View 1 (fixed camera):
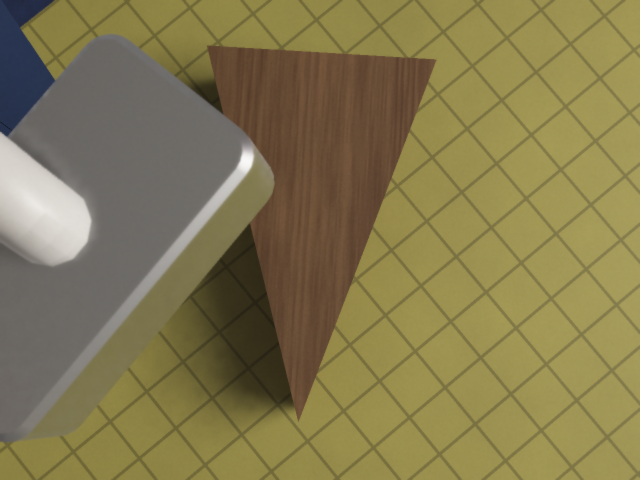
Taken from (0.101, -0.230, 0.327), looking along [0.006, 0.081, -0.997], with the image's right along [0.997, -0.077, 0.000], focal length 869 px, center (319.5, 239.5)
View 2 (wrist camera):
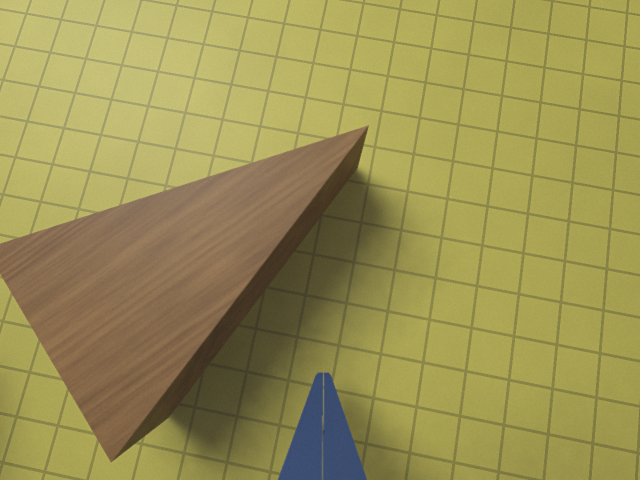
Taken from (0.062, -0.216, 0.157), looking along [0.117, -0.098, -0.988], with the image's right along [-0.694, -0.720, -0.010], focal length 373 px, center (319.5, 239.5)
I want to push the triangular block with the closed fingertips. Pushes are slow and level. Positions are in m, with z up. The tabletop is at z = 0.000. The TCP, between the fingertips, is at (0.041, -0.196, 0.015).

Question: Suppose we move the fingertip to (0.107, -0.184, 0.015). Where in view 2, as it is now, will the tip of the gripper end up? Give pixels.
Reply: (179, 270)

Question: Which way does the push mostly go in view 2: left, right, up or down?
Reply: left

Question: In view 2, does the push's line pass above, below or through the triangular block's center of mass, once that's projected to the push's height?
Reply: Through it

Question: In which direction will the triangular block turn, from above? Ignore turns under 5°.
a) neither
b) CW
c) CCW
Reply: a
